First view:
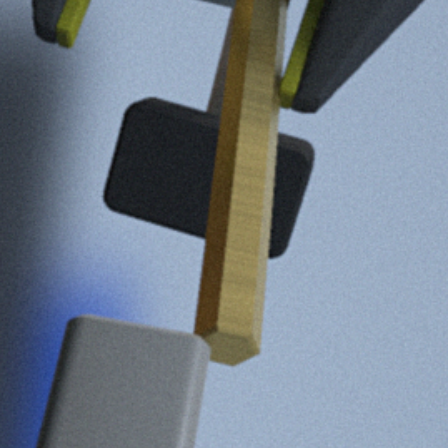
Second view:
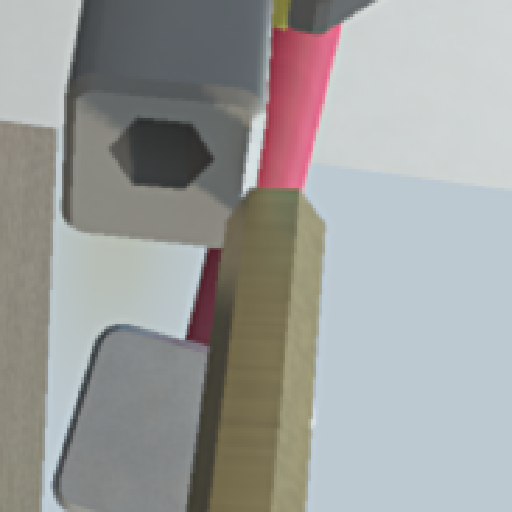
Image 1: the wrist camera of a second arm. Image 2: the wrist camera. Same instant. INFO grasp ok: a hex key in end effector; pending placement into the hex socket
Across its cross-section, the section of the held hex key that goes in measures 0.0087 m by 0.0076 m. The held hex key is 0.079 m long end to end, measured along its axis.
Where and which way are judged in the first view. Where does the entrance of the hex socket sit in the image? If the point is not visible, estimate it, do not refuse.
(136, 367)

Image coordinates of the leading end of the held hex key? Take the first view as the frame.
(226, 349)

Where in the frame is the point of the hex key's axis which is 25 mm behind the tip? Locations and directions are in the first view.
(241, 204)

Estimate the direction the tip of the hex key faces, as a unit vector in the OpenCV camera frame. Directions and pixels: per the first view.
[-0.17, 0.77, -0.62]

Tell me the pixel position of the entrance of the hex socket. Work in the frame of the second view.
(161, 154)

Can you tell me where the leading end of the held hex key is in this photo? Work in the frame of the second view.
(276, 219)

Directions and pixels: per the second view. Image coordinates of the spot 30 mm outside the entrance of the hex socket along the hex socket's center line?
(128, 426)

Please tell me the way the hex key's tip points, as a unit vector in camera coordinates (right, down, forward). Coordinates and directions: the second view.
[0.16, -0.58, 0.80]

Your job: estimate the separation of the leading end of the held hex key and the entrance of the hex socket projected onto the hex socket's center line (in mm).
3.0

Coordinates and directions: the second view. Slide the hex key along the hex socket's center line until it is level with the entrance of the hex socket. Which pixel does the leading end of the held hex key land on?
(277, 194)

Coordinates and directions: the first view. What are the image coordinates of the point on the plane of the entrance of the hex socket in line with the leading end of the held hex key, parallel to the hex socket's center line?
(222, 370)

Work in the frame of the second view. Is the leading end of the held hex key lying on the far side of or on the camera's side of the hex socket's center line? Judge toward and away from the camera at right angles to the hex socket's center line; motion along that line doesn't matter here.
Far side

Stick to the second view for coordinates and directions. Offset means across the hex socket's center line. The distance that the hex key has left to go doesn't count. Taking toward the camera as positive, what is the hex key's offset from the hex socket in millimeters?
-3.7 mm

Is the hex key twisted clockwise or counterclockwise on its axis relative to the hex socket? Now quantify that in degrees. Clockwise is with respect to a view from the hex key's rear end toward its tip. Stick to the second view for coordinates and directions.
8° counterclockwise

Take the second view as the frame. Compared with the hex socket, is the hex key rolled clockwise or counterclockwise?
Counterclockwise

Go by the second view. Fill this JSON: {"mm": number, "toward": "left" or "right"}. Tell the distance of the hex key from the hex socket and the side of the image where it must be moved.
{"mm": 10.5, "toward": "left"}

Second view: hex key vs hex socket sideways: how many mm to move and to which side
10.5 mm, left

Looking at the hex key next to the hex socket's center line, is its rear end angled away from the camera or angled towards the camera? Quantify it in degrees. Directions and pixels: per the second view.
8° towards

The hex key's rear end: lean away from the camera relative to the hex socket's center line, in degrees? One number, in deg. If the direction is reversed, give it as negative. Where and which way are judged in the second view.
-8
